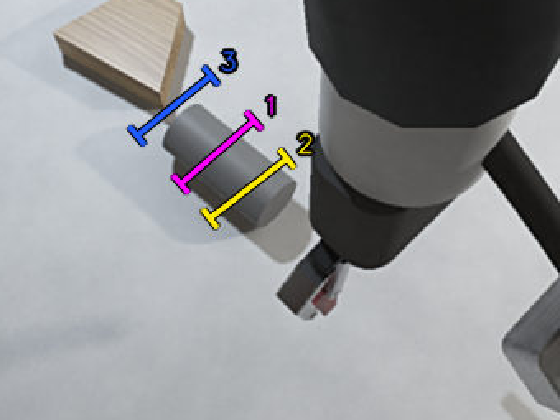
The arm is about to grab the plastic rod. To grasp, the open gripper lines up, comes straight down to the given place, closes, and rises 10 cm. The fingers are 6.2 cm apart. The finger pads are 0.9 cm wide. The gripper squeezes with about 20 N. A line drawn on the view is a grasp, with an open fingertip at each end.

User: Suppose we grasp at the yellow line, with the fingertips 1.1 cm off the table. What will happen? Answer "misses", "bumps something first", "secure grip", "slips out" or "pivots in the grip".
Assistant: secure grip
